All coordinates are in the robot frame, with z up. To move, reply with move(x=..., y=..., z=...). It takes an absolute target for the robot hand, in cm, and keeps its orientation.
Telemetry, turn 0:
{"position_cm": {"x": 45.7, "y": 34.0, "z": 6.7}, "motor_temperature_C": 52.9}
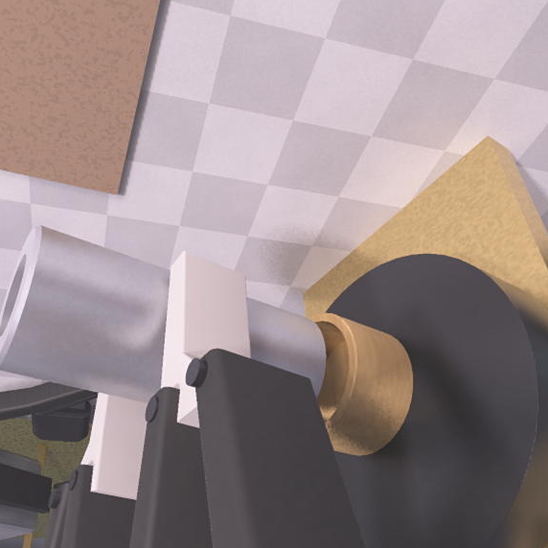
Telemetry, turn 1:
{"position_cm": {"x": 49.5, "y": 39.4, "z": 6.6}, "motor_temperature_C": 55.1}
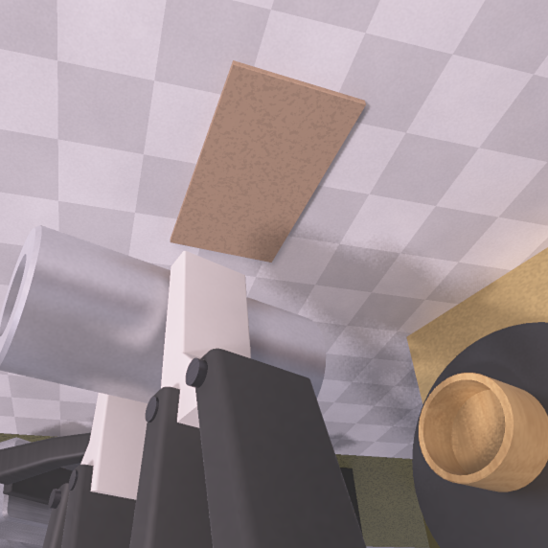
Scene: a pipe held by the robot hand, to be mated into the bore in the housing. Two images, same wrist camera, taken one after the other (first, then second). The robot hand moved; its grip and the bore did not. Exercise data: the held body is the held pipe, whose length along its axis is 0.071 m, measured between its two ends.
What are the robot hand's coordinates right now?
{"x": 49.5, "y": 39.4, "z": 6.6}
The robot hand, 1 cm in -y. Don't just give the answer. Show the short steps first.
Now at {"x": 49.5, "y": 39.4, "z": 6.6}
Move by {"x": 0.0, "y": -1.0, "z": 0.0}
x: 49.5 + 0.0 = 49.5
y: 39.4 - 1.0 = 38.4
z: 6.6 + 0.0 = 6.6
Final answer: move(x=49.5, y=38.4, z=6.6)
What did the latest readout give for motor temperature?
55.1 C
